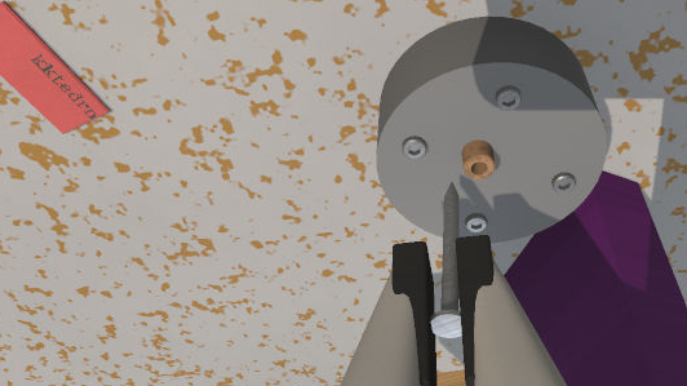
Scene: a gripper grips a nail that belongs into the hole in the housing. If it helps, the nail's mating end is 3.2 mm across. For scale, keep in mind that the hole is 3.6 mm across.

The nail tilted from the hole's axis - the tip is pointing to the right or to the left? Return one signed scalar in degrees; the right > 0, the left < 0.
3
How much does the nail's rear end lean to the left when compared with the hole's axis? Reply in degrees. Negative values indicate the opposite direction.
3
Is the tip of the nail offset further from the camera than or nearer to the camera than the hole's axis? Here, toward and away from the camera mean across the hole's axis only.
further
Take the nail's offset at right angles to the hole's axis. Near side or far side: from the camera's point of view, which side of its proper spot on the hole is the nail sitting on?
Far side
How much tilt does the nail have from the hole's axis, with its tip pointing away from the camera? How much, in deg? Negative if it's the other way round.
0
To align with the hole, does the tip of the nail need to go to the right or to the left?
right
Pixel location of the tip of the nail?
[452, 182]
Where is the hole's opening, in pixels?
[479, 168]
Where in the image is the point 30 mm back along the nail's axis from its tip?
[450, 291]
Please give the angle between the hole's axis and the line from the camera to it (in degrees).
40 deg
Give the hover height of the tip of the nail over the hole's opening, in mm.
1 mm
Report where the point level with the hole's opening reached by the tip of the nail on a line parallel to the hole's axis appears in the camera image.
[451, 179]
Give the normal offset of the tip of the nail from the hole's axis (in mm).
7 mm
